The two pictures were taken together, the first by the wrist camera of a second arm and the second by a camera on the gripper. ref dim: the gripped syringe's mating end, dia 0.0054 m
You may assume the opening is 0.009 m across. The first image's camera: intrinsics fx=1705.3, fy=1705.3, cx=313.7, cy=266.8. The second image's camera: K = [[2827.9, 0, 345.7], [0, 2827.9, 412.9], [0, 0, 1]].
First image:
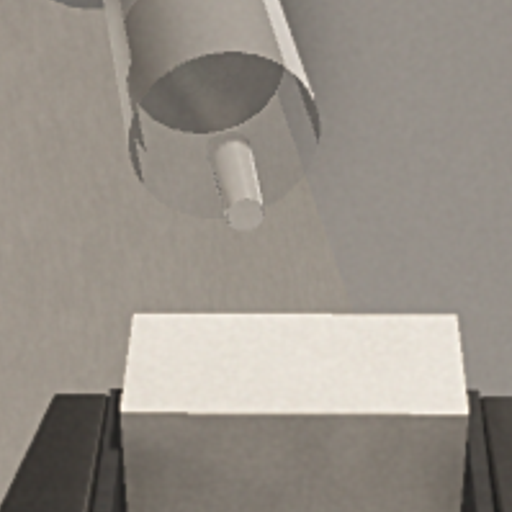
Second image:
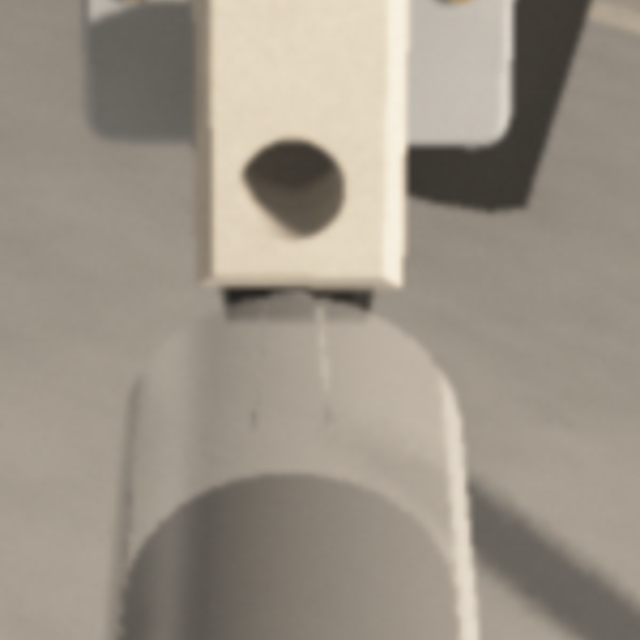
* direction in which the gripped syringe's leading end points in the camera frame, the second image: [-0.01, -0.55, 0.84]
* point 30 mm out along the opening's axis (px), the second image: (291, 321)
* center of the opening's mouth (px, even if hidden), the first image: (233, 380)
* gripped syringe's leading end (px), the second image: (292, 314)

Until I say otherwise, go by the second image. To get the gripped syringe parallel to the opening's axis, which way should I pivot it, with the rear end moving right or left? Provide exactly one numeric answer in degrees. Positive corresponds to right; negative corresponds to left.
0
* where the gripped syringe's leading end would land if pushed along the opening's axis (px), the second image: (292, 185)
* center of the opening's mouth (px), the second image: (292, 189)
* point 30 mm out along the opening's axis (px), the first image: (242, 212)
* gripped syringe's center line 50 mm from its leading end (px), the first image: (192, 14)
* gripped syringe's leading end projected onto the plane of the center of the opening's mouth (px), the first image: (237, 380)

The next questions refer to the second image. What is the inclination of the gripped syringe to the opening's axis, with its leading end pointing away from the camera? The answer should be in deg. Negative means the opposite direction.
-10

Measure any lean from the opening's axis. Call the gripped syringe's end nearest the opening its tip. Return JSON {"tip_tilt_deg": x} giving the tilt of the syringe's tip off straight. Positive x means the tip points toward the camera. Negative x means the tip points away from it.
{"tip_tilt_deg": 10}
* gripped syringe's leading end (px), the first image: (245, 214)
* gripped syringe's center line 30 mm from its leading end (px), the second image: (290, 553)

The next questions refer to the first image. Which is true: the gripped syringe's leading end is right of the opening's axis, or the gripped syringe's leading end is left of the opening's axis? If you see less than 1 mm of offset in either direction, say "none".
none
